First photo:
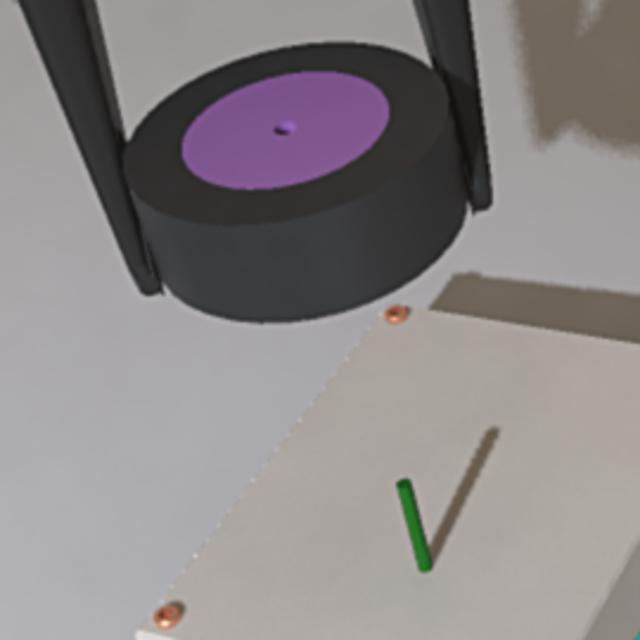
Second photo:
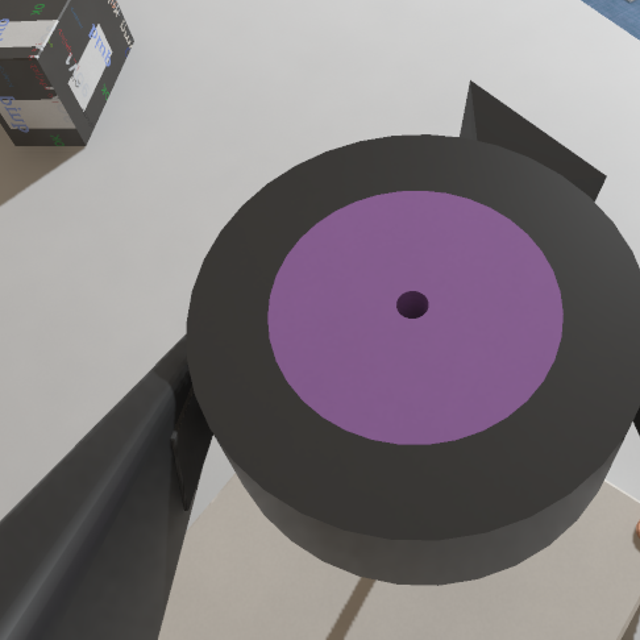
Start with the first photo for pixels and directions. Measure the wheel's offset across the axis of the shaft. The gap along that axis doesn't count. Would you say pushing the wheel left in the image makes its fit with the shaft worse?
Yes

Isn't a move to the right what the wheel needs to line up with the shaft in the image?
Yes

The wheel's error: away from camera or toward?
Away from the camera.

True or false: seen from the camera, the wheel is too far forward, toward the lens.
False
